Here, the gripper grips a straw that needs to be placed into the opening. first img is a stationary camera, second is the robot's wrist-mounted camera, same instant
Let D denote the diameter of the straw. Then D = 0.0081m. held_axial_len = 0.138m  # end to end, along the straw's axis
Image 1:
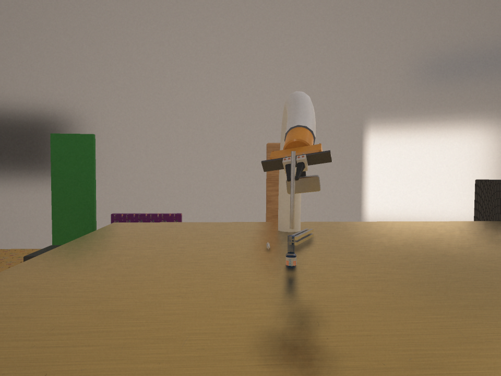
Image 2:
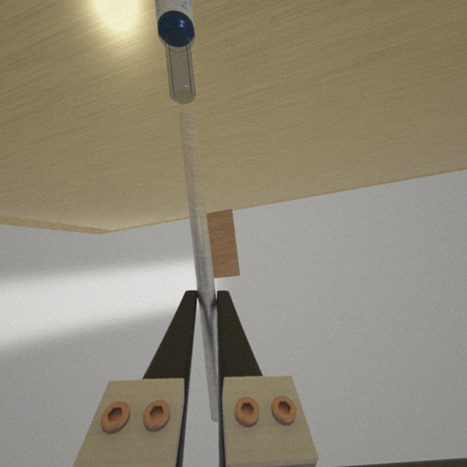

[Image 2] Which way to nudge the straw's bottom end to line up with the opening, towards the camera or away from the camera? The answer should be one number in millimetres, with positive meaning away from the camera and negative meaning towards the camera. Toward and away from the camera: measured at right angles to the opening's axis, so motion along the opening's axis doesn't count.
2.1

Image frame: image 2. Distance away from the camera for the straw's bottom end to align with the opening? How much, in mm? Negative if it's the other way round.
2.1

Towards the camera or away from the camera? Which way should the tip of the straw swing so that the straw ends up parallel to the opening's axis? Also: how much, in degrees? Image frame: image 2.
0.1 degrees towards

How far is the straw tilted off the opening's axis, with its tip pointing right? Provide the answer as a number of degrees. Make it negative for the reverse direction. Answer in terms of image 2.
-0.5

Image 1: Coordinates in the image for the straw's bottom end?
(291, 228)

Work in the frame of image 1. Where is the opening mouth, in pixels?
(291, 235)

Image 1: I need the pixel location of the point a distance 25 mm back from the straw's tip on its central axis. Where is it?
(292, 214)

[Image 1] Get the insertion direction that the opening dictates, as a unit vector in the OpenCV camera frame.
[-0.01, 1.00, 0.04]

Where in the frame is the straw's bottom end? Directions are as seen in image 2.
(186, 115)

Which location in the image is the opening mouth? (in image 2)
(183, 95)

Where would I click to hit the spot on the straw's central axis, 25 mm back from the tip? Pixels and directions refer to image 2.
(191, 163)

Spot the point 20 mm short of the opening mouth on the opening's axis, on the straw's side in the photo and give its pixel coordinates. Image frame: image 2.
(186, 132)

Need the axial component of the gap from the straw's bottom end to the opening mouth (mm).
12.1

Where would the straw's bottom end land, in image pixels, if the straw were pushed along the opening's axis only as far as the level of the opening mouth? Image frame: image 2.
(184, 92)

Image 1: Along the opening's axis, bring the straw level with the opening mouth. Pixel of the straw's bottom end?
(291, 235)

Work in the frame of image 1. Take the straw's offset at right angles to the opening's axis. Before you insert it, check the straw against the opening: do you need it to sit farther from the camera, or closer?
Closer

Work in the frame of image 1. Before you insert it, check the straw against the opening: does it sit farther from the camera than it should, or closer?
Farther
